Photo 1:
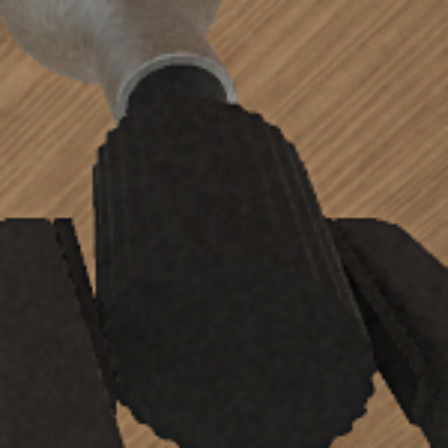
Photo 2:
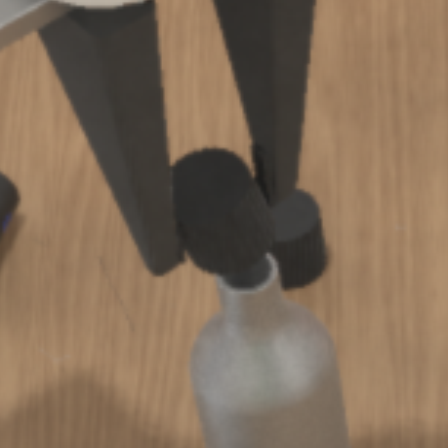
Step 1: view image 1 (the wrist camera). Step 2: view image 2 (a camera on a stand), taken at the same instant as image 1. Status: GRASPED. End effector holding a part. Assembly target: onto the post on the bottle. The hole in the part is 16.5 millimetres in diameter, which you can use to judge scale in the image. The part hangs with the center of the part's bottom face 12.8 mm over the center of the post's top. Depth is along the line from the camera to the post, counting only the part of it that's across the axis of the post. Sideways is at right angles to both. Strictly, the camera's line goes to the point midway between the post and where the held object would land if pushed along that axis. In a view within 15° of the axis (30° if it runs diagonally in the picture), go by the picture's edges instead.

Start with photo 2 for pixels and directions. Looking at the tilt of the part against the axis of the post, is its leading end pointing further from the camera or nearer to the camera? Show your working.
If it were straight, the part would be seen about 44° from end-on
It's seen about 39° from end-on
Its rear end leans 44 - 39 = 5° nearer to the camera, so its leading end points further from the camera
Answer: Further
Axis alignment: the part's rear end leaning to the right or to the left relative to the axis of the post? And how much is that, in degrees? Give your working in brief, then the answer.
Leading end at (231, 237)
20 mm back along its center line: (204, 186)
If it were straight, that would be at (219, 175)
The difference has a component of 16.9 px to the left
At about 4.57 px/mm, that's 16.9 / 4.57 = 3.7 mm
Its rear end leans asin(3.7 / 20) = 11° that way, so its leading end points to the right
Answer: 11° left
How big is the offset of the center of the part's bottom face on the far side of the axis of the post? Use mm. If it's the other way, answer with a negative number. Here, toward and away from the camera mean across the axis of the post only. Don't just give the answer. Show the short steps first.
Photo 2: leading end at (231, 237), post at (245, 270)
Photo 1: leading end at (197, 185), post at (176, 108)
Let g be the gap along the axis, d the offset away from photo 2's camera, and s the offset to the right in photo 2
s ≈ -1.9 mm
In photo 2 it looks 8.0 mm out along the axis: 0.68 g + 0.73 d = 8.0
In photo 1 it looks 7.4 mm out along the axis: 0.64 g - 0.4 d + 0.65 s = 7.4
Solving: g = 12.9 mm, d = -1.0 mm
Answer: -1.0
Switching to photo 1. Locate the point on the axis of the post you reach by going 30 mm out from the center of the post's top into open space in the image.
(295, 332)
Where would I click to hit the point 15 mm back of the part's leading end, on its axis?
(221, 306)
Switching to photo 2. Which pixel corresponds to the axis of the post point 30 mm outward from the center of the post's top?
(229, 180)
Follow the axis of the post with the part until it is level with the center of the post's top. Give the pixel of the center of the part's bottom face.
(238, 274)
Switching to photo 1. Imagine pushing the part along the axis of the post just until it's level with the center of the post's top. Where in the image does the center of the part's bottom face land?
(159, 107)
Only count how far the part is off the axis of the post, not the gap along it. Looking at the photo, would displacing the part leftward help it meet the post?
No
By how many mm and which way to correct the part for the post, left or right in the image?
1.8 mm right
